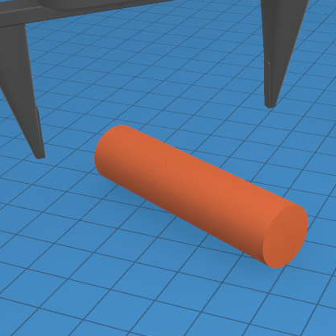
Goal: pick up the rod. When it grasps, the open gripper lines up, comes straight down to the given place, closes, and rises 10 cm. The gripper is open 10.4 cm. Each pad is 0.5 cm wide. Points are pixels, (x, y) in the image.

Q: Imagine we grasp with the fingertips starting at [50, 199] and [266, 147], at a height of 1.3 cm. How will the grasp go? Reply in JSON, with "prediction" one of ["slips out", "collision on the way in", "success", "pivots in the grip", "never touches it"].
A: {"prediction": "success"}
